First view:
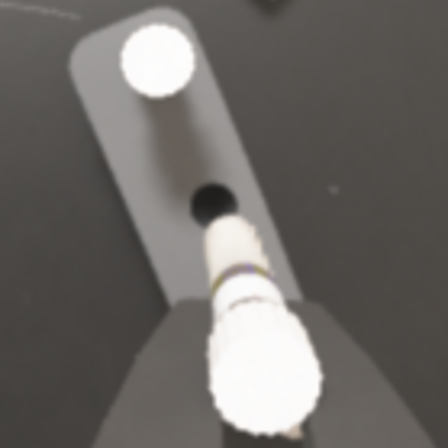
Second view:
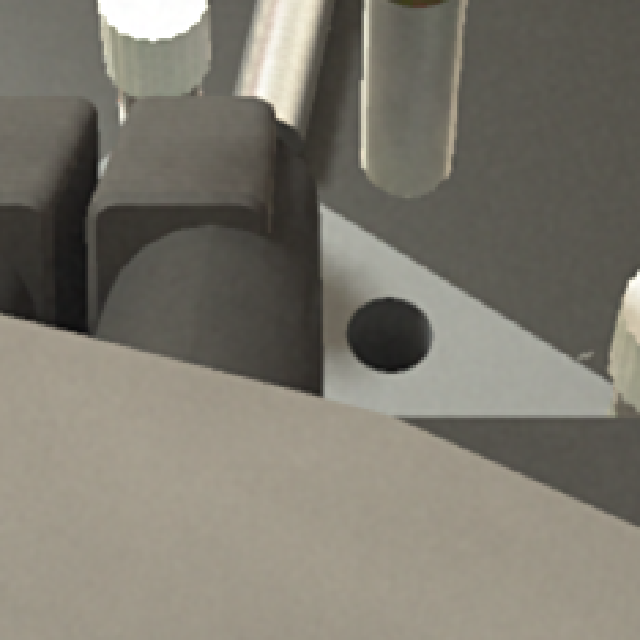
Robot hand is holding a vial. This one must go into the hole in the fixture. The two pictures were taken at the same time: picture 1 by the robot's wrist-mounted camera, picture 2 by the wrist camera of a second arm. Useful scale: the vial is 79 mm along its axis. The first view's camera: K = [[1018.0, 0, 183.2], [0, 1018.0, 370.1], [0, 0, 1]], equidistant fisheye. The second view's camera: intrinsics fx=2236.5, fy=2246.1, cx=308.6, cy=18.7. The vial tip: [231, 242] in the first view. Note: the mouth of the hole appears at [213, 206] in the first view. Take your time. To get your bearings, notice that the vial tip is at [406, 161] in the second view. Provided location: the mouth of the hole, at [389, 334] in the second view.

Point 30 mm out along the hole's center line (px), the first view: [225, 228]
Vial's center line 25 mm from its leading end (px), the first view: [239, 273]
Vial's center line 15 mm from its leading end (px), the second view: [410, 92]
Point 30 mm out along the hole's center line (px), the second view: [399, 211]
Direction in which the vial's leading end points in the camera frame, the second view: [0.01, 0.57, 0.82]
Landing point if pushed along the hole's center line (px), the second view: [392, 339]
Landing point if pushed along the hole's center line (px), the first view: [213, 209]
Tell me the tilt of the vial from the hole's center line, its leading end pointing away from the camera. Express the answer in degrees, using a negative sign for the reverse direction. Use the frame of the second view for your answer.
+3
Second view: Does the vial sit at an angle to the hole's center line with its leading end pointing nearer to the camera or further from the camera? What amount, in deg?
3 deg further
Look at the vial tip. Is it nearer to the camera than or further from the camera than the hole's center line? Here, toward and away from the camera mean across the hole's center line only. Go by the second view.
Nearer
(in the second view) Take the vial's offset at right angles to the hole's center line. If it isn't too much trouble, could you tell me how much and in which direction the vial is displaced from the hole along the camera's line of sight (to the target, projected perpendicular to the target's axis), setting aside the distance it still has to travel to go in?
0.7 mm toward the camera
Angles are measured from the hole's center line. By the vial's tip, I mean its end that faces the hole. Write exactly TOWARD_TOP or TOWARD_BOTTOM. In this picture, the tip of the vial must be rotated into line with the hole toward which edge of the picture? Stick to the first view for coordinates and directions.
TOWARD_BOTTOM
